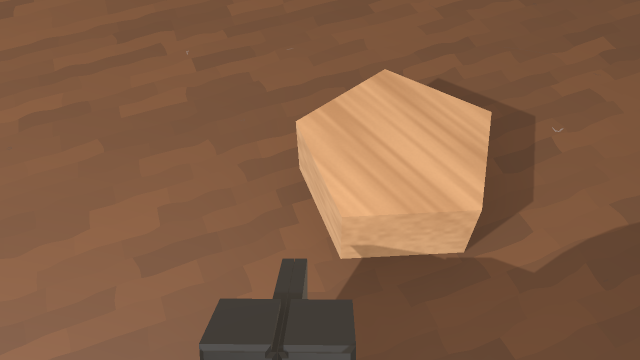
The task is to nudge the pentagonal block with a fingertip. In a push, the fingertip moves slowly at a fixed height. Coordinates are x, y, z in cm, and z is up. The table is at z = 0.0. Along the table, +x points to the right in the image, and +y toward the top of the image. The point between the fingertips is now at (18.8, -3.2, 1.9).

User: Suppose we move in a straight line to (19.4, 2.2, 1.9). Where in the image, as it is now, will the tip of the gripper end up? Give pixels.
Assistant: (318, 143)

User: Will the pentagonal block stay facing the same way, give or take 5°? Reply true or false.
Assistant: false
